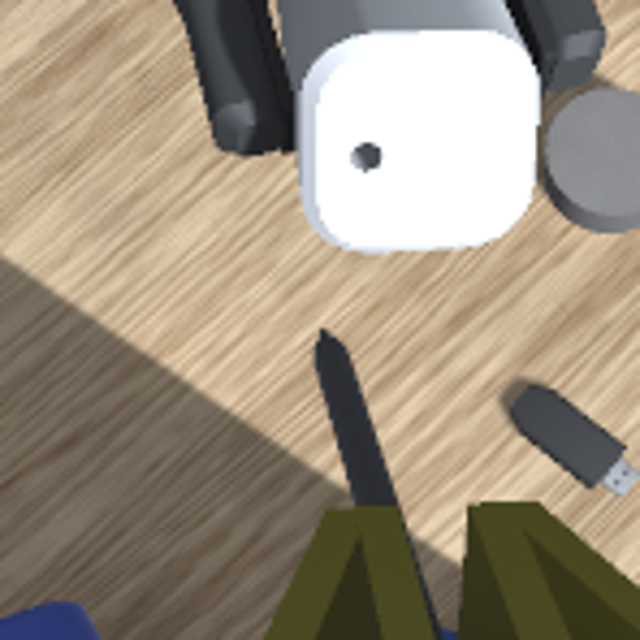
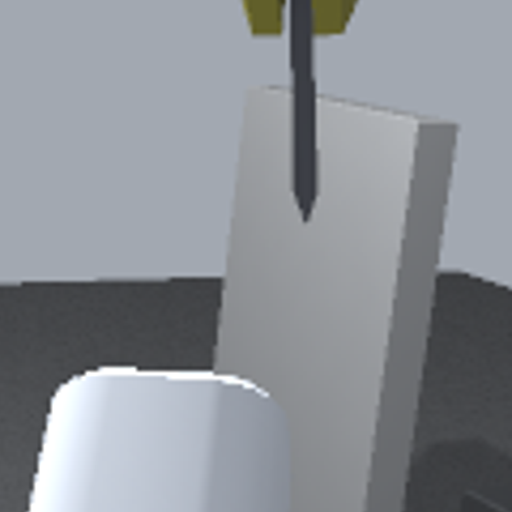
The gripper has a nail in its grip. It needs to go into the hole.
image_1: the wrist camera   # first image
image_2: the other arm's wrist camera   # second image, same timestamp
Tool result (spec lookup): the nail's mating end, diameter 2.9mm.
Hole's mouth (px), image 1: (366, 157)
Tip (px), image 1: (323, 330)
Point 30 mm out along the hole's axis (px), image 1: (402, 331)
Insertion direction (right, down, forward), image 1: [-0.01, -0.35, 0.94]
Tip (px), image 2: (306, 222)
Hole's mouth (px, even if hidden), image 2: (228, 434)
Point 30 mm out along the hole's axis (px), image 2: (252, 213)
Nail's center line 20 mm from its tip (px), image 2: (303, 89)
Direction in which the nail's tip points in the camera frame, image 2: [-0.06, 0.82, -0.56]
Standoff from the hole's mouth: 29.1 mm
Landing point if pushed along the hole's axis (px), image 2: (290, 439)
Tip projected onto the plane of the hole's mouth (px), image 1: (301, 161)
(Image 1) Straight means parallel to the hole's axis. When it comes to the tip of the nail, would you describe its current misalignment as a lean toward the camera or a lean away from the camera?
Away
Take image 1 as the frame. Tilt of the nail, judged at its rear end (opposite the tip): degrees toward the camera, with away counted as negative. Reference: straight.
6.2°
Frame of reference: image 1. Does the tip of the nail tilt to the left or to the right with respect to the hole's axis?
Left
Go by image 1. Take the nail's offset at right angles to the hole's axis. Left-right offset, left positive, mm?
6.3 mm
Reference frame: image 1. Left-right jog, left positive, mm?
-6.3 mm
